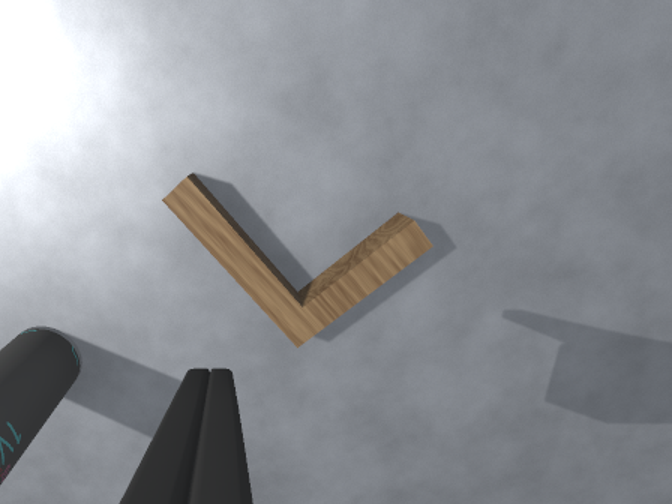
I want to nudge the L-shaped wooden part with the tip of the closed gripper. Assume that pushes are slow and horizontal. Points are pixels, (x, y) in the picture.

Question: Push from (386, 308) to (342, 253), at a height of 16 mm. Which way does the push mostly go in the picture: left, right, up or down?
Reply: up

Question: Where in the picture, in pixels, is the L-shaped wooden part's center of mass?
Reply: (291, 265)

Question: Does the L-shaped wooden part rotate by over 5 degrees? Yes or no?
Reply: Yes
